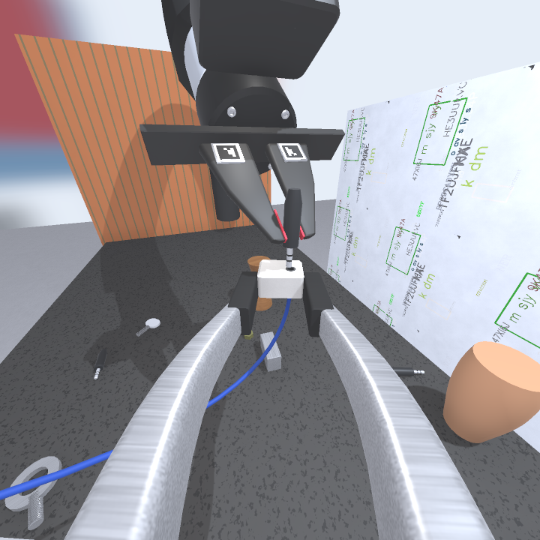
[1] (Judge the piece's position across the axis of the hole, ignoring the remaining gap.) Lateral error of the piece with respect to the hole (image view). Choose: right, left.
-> Left
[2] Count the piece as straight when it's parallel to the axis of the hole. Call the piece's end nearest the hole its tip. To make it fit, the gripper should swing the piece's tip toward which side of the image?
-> Right
